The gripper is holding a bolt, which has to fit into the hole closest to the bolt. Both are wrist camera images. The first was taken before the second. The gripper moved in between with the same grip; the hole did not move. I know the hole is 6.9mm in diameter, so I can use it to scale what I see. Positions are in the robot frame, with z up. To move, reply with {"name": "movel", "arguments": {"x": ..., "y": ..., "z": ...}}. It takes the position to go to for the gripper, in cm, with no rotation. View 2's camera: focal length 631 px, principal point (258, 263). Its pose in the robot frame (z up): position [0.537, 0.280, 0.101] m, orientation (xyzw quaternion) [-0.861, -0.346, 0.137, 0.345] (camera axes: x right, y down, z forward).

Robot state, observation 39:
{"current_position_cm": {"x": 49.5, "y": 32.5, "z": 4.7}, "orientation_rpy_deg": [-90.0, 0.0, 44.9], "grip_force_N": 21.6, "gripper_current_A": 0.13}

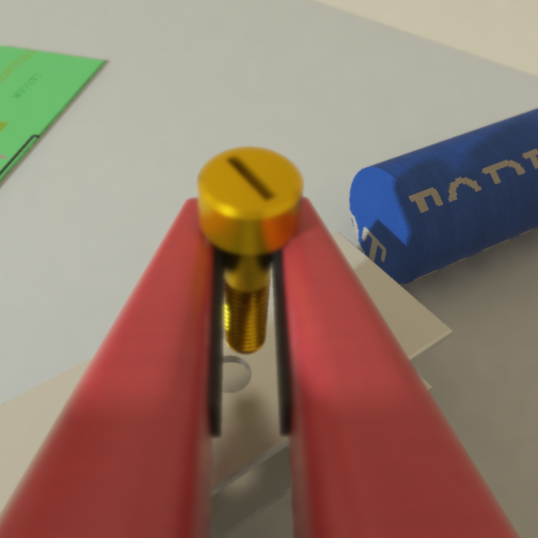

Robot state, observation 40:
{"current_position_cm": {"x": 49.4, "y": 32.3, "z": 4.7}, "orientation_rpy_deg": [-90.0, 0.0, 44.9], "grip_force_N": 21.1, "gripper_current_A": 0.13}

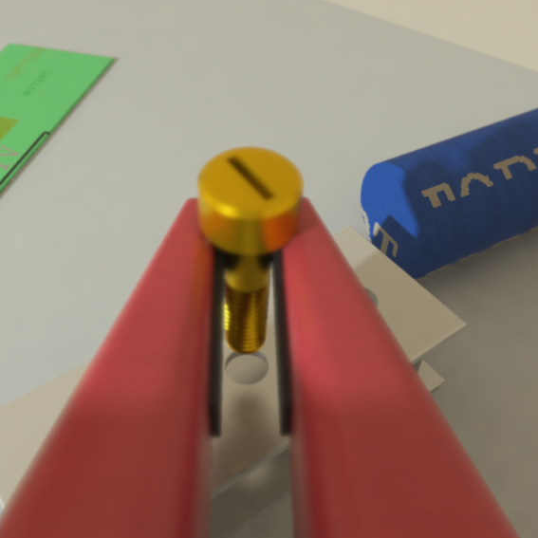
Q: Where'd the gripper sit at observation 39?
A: {"x": 49.5, "y": 32.5, "z": 4.7}
